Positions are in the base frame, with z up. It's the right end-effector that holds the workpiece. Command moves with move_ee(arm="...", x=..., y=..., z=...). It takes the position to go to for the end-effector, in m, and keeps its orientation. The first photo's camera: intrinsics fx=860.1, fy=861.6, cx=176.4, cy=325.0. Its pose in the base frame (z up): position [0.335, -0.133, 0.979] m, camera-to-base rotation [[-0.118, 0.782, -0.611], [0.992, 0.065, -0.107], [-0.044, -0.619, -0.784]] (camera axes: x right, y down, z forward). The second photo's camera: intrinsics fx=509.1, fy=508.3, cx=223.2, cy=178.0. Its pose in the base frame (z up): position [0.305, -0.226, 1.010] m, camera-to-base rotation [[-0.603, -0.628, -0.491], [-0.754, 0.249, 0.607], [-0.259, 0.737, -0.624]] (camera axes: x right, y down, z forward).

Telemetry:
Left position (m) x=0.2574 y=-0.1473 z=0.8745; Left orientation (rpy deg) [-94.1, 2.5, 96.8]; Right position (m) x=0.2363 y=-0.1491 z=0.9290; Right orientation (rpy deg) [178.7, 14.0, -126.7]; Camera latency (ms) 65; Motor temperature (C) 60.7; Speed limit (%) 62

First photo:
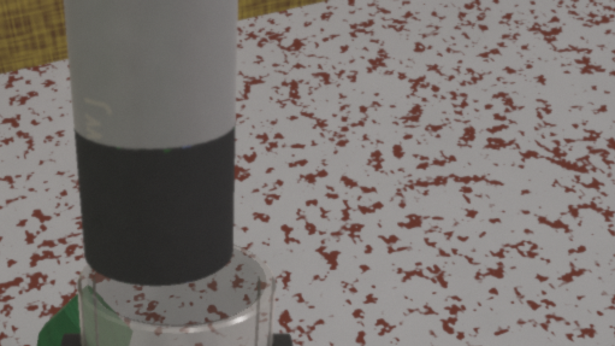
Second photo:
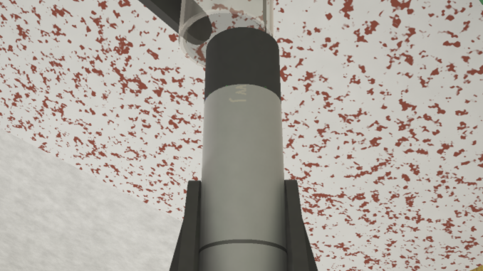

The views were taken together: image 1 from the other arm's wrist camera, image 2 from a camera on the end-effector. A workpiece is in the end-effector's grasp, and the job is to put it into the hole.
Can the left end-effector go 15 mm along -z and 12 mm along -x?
move_ee(arm="left", x=0.2454, y=-0.1473, z=0.8595)
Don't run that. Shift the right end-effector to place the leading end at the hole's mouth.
move_ee(arm="right", x=0.2406, y=-0.1461, z=0.9288)
